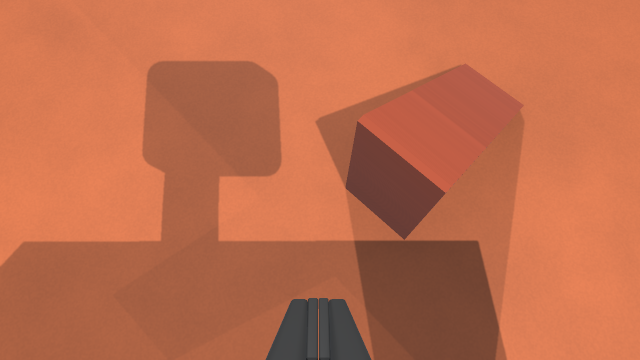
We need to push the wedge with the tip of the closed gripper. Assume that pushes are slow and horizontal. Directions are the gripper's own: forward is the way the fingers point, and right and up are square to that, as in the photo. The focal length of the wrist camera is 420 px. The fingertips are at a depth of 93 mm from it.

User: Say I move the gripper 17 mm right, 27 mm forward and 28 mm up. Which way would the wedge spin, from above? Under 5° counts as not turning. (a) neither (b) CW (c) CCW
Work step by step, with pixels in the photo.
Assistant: The push goes from [318, 315] to [386, 153].
In the photo, it goes mostly up.
The center of mass is at [430, 145]. Projected to the push's height, it's at [442, 125].
The push's line passes left of the center of mass.
Pushing up, left of the center of mass, turns it clockwise.
Answer: b

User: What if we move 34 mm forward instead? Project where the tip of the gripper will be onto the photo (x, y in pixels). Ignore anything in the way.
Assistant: [318, 236]

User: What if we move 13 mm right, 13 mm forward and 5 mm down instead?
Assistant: [368, 295]

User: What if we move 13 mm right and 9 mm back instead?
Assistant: [383, 346]
